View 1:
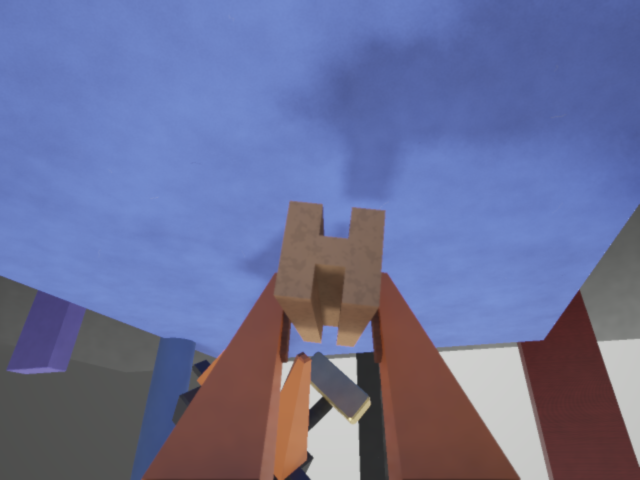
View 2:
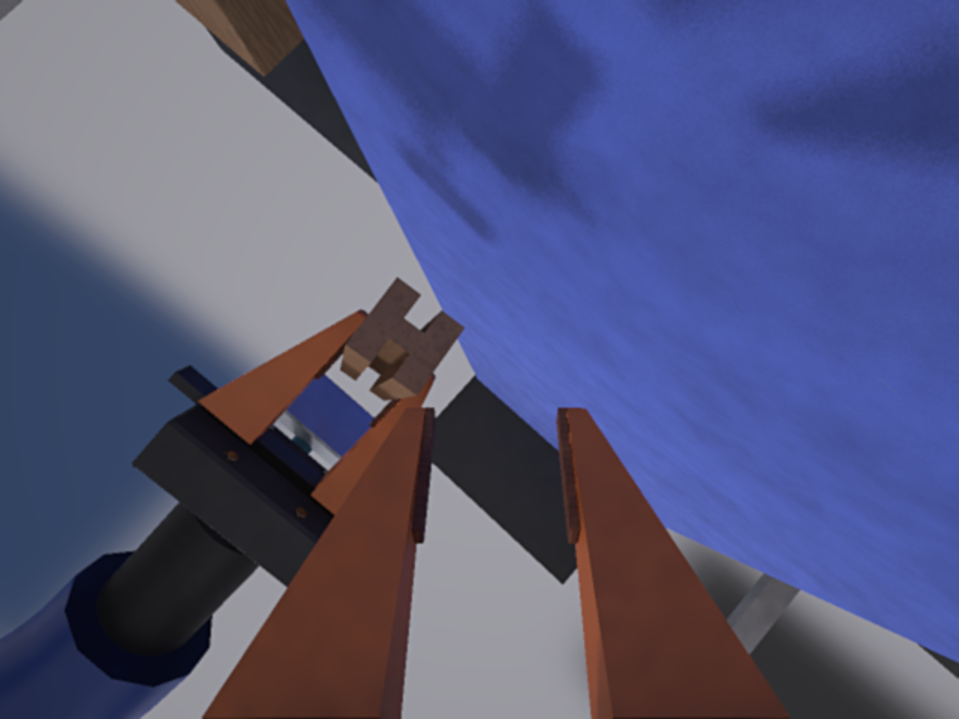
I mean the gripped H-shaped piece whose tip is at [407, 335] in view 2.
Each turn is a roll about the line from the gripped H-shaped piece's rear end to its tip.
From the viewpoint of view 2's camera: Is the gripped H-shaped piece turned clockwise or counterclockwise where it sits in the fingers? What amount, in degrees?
counterclockwise, 6.4 degrees
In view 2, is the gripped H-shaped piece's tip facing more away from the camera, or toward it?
toward
